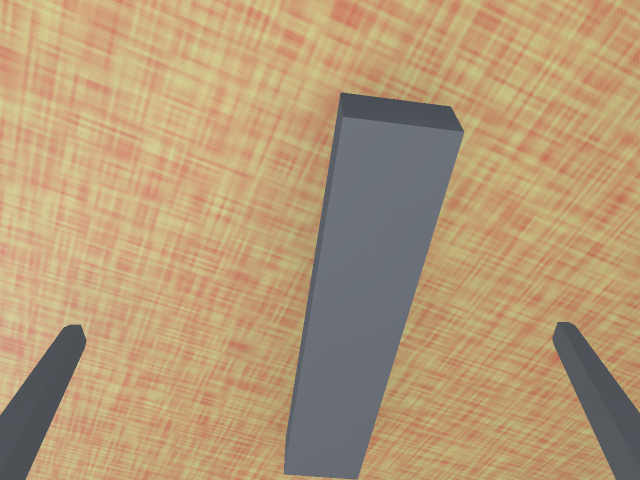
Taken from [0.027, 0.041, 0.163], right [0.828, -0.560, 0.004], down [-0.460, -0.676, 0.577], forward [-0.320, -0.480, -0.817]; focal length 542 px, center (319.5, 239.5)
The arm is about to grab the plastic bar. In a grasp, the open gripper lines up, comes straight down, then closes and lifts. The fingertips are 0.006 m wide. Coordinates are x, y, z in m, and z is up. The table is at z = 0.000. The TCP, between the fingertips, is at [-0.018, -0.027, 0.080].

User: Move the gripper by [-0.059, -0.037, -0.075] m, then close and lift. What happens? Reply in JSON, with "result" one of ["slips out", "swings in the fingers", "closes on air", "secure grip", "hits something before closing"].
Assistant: {"result": "hits something before closing"}

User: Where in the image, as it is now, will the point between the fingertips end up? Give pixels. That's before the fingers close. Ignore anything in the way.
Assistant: [248, 310]

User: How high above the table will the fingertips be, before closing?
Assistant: 0.005 m
